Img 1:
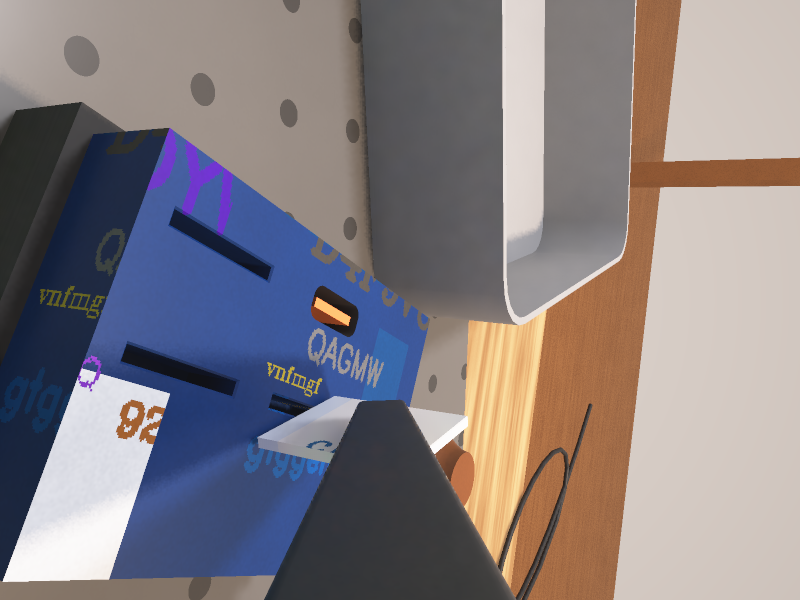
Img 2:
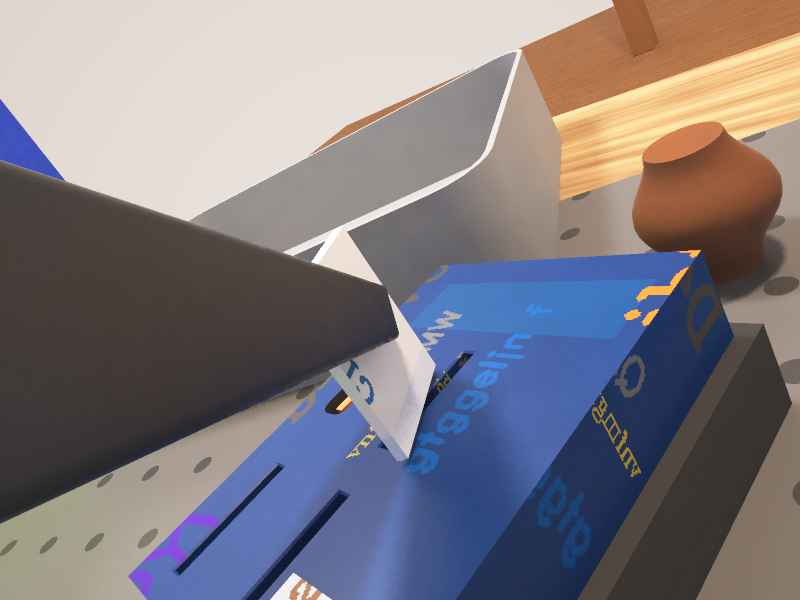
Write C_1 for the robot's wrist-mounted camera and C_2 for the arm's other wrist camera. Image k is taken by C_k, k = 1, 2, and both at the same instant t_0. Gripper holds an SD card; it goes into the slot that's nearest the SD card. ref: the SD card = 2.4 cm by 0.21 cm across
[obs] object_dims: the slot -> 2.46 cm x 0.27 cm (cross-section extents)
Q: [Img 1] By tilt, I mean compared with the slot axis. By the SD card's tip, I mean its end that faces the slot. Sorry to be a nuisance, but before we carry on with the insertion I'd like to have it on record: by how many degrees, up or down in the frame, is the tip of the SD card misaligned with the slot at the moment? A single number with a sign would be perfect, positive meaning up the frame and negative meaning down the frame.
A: -2°

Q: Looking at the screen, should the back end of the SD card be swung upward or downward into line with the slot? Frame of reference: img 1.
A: downward

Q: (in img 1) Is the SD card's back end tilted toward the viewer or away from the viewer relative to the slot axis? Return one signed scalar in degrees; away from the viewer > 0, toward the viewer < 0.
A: -1

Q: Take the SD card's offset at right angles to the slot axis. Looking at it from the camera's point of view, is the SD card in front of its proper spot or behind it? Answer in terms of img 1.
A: front

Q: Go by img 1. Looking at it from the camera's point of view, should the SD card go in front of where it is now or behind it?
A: behind

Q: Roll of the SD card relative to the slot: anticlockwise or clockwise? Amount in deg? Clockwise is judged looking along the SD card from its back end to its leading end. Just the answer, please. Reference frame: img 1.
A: anticlockwise, 31 degrees
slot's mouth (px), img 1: (308, 413)
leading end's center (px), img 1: (298, 419)
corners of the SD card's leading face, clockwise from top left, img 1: (256, 437), (333, 395), (334, 404), (257, 447)
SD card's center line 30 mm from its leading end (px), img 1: (429, 443)
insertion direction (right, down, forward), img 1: [-0.86, -0.08, 0.51]
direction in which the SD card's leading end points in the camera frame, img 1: [-0.85, -0.05, 0.52]
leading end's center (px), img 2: (418, 409)
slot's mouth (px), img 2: (428, 397)
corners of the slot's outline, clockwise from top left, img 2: (463, 351), (473, 352), (389, 448), (379, 445)
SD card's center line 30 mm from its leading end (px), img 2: (321, 272)
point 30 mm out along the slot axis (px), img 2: (340, 261)
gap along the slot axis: 1.1 mm
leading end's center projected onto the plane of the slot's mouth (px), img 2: (421, 414)
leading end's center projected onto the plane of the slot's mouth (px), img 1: (294, 418)

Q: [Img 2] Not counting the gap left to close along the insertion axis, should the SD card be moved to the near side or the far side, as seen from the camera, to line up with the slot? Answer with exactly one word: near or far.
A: far

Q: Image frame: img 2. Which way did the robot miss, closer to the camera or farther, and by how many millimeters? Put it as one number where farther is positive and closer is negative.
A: -3.6 mm

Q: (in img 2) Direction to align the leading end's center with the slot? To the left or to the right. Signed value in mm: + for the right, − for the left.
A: 2.6

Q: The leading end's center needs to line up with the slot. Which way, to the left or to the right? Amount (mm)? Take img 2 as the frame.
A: right, 2.6 mm
